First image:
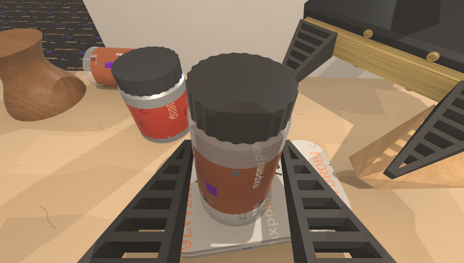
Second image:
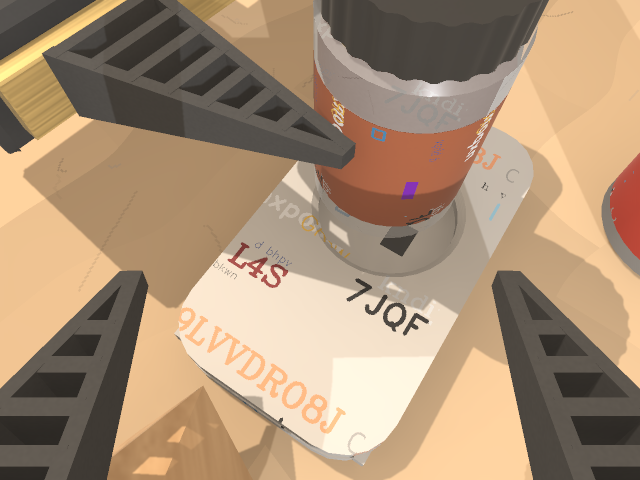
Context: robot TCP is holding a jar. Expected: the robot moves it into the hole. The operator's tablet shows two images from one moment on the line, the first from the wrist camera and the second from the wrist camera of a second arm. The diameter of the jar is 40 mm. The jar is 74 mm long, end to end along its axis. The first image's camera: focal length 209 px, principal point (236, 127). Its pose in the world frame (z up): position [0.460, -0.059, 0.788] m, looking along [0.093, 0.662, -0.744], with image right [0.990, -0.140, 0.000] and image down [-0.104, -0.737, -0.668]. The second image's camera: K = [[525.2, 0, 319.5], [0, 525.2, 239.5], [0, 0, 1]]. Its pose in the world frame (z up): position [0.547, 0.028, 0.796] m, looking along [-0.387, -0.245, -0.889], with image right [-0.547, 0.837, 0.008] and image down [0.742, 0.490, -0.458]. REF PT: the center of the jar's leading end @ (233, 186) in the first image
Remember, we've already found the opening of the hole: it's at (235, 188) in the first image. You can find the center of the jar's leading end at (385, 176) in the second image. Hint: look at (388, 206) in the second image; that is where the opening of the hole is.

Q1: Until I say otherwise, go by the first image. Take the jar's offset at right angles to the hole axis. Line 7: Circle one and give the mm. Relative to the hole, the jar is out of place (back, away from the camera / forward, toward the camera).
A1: Forward, toward the camera, 3.8 mm

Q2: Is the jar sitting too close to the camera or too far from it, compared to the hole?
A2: Too close

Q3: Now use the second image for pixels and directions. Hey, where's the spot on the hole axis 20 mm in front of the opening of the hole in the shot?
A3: (397, 167)

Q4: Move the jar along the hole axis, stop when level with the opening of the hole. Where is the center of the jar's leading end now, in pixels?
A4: (381, 196)

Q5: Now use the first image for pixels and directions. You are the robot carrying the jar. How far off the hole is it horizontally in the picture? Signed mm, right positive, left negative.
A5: -1.3 mm

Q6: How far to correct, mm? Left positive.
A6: -1.3 mm

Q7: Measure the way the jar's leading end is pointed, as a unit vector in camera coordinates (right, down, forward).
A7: [-0.05, 0.70, 0.71]

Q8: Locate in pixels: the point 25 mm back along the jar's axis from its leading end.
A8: (235, 161)

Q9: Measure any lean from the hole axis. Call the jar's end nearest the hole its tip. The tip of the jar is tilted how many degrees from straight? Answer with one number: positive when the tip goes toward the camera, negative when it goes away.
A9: +2°

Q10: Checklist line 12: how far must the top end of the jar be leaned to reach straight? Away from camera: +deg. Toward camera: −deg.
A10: -2°

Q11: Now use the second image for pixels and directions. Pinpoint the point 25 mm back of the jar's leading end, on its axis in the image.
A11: (397, 122)

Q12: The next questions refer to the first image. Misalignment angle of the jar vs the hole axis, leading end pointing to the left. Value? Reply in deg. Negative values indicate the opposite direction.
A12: +3

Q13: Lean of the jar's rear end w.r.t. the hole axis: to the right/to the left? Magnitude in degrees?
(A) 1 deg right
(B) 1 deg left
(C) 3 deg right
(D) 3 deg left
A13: C

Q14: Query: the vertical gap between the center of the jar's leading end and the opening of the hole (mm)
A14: 10.7

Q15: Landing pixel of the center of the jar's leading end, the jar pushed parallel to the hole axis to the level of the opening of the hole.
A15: (233, 194)

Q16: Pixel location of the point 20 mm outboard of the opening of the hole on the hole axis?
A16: (235, 172)
